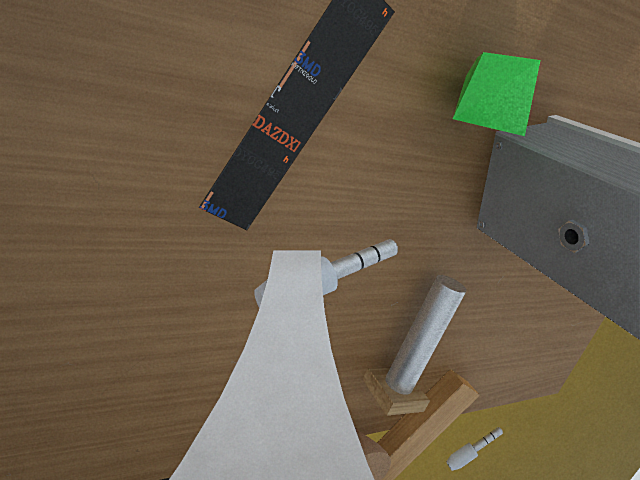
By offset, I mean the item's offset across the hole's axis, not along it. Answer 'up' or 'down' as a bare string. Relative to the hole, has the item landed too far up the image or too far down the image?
up
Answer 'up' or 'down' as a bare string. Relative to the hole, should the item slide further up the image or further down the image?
down
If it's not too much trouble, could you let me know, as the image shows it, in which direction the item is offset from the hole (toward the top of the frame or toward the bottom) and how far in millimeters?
Toward the top of the frame, 15.3 mm
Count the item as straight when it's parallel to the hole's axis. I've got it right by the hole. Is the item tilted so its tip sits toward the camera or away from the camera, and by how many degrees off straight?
Tip away from the camera, 6.5°
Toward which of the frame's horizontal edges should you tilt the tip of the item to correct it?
Toward the bottom edge
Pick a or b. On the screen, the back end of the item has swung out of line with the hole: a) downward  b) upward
a
